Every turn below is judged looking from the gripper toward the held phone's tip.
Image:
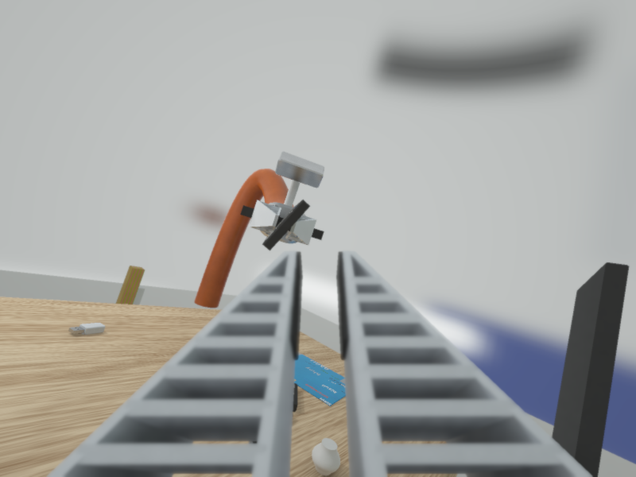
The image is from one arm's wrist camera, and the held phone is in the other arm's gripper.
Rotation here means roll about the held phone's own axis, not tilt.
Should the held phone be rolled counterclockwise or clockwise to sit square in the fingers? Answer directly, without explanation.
Clockwise

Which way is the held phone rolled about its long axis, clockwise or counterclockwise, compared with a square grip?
Counterclockwise

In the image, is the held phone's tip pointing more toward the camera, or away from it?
Toward
